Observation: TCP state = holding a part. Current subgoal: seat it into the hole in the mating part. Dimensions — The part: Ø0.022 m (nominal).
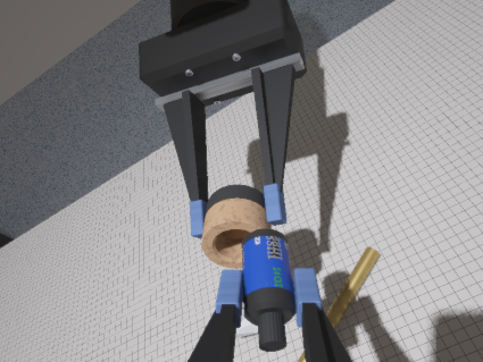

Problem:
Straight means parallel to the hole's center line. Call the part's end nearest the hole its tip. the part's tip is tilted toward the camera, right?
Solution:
yes
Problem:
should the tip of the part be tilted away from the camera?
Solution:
yes
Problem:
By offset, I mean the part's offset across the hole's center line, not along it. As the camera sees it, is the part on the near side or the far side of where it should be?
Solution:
the near side
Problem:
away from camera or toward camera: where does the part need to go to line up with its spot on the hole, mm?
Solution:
away from camera, 30.1 mm
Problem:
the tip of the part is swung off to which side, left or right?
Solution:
left
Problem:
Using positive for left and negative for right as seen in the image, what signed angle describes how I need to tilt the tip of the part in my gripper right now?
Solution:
-3°
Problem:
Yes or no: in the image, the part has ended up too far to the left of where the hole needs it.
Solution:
No
